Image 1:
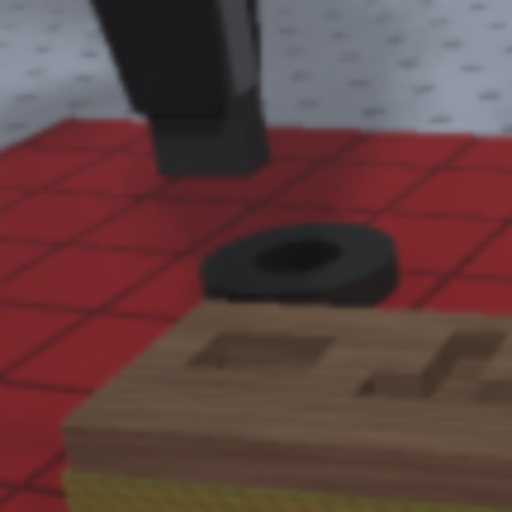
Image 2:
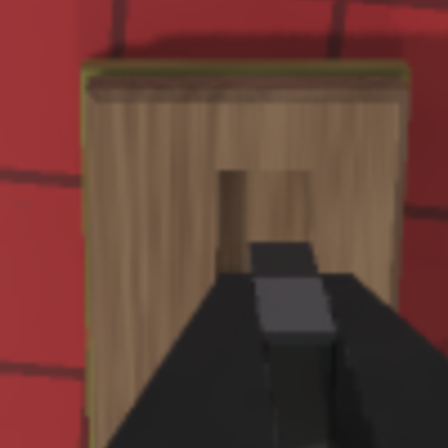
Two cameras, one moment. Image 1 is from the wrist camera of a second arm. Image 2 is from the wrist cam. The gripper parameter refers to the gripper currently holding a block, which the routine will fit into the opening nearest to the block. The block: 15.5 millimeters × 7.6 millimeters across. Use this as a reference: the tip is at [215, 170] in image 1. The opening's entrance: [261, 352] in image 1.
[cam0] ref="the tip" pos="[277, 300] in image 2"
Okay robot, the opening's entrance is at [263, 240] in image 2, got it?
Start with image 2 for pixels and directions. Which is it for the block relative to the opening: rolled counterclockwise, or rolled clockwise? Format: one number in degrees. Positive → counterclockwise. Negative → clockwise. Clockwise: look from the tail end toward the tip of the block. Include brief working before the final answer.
Across its tip, its midline runs from [252, 300] to [303, 300]
Matched to the opening, that would run from [252, 300] to [303, 300]
So it's rolled about 0°
=> 0
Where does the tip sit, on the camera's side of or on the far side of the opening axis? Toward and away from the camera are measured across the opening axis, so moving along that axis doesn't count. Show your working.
Image 2: tip at [277, 300], opening at [263, 240]
Image 1: tip at [215, 170], opening at [261, 352]
Let g be the gap along the axis, d the offset away from image 2's camera, and s the offset to the right in image 2
s ≈ 0.5 mm
In image 2 it looks 7.6 mm out along the axis: 0.32 g + 0.95 d = 7.6
In image 1 it looks 28.4 mm out along the axis: 0.92 g - 0.12 d + 0.38 s = 28.4
Solving: g = 30.4 mm, d = -2.2 mm
=> Camera's side
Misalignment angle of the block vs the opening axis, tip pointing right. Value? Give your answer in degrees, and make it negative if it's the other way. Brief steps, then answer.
Tip at [277, 300]
30 mm back along its center line: [297, 405]
If it were straight, that would be at [297, 404]
The difference has a component of 0.1 px left
At about 9.65 px/mm, that's 0.1 / 9.65 = 0.0 mm
Its tail end leans asin(0.0 / 30) = 0° that way
=> 0
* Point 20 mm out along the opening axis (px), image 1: [241, 235]
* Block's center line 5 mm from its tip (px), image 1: [209, 139]
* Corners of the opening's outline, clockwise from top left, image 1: [182, 366], [220, 331], [339, 337], [305, 374]
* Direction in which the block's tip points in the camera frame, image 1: [0.07, 0.88, 0.47]
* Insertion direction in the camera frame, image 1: [0.08, 0.88, 0.47]
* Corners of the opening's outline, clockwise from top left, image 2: [216, 169], [312, 169], [307, 309], [215, 309]
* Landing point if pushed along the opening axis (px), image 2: [263, 224]
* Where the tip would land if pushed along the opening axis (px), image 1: [248, 351]
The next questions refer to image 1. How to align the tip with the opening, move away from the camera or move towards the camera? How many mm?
1.2 mm towards
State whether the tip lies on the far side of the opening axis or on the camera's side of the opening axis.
Far side
